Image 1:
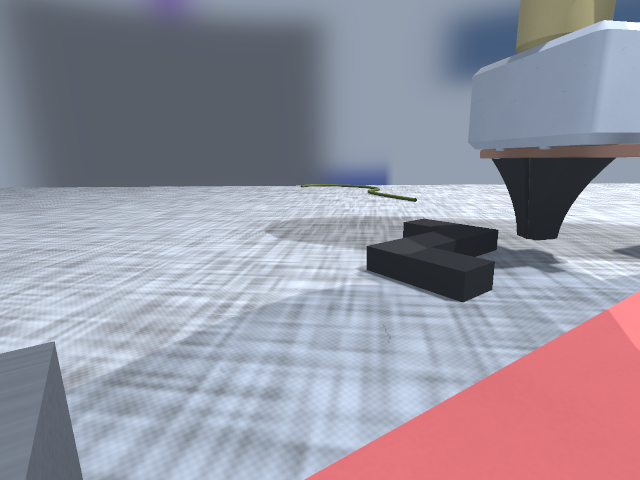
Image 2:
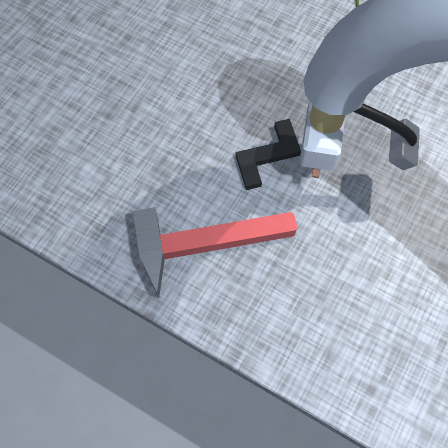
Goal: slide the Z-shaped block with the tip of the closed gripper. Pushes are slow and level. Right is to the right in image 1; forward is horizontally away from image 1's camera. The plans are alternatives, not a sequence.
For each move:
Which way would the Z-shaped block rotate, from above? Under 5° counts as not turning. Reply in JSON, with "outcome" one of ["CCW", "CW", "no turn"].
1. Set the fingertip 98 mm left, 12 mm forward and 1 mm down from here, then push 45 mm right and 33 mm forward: {"outcome": "CW"}
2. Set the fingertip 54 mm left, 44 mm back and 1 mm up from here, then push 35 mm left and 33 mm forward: {"outcome": "CW"}
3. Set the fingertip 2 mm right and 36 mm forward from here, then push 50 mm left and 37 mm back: {"outcome": "no turn"}
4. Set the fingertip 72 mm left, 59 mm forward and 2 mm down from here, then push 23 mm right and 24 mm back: {"outcome": "CW"}
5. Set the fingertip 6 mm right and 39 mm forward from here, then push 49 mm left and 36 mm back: {"outcome": "no turn"}
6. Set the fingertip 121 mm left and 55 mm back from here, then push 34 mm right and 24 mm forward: {"outcome": "no turn"}
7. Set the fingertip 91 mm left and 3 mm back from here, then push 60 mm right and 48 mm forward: {"outcome": "CW"}
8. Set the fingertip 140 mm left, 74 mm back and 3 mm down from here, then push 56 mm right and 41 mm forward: {"outcome": "no turn"}
